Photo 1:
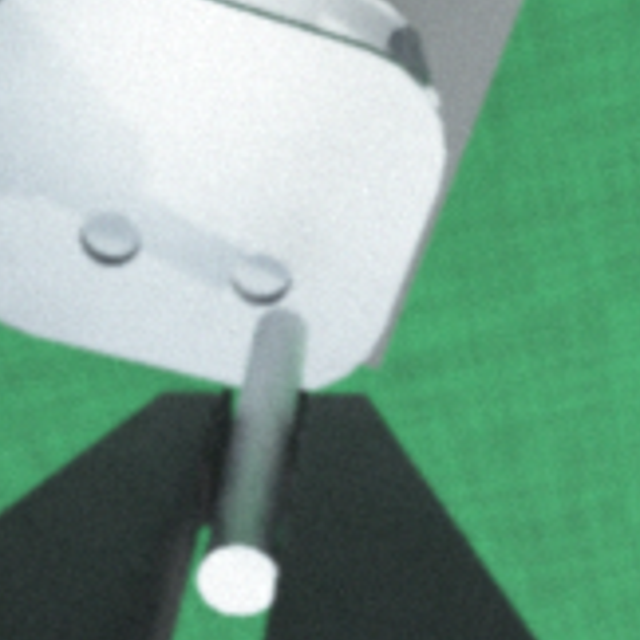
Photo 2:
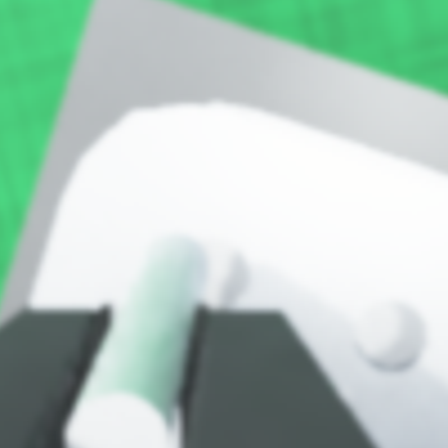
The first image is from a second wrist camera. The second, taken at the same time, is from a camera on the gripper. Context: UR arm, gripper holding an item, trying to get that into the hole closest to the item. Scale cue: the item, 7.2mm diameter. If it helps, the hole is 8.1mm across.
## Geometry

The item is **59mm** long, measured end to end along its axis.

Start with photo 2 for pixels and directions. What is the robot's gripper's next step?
Swing the item's back end 3 degrees to the left and 7 degrees toward the top of the picture, pivoting on its leading end. Move the item 3 mm to the right and 2 mm toward the bottom of the picture. Then push it straight in.
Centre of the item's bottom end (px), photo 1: [281, 333]
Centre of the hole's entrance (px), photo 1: [261, 280]
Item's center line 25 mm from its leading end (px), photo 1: [267, 418]
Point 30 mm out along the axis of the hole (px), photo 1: [257, 397]
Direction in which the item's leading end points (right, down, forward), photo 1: [0.00, -0.45, 0.89]
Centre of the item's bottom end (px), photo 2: [176, 265]
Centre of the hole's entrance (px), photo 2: [214, 274]
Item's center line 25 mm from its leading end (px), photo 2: [156, 325]
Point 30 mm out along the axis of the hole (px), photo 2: [178, 307]
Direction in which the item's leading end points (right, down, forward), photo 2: [-0.01, -0.27, 0.96]
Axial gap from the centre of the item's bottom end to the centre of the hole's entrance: 11 mm
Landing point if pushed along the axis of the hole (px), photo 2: [189, 255]
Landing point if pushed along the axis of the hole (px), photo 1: [282, 293]
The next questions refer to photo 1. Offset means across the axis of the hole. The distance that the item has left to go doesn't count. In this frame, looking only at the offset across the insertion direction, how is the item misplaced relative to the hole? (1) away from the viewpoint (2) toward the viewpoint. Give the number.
1
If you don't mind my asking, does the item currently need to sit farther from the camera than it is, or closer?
closer
